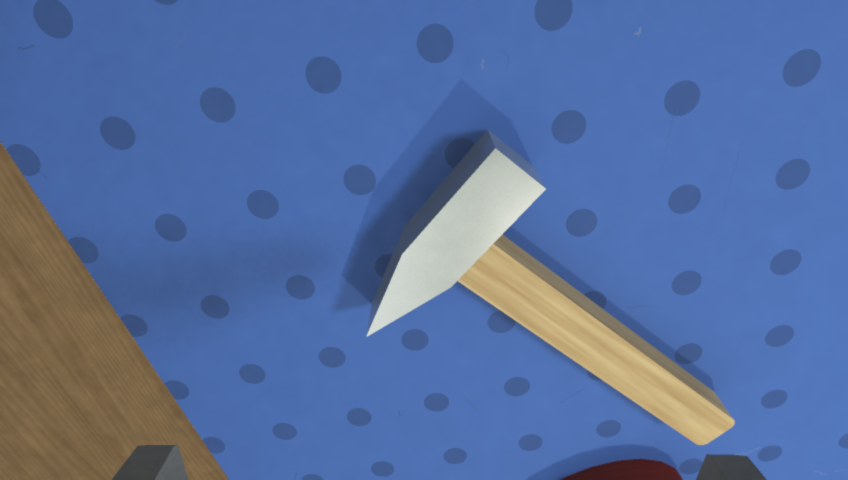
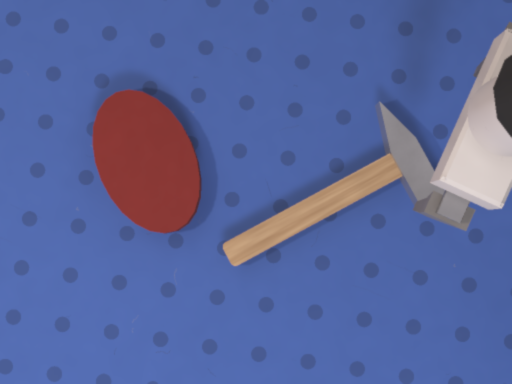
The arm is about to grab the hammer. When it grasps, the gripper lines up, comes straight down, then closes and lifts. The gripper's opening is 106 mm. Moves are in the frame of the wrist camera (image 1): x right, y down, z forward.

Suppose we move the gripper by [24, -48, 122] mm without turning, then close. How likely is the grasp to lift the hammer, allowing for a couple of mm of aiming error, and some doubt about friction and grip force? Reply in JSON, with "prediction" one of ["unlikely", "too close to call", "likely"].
{"prediction": "likely"}
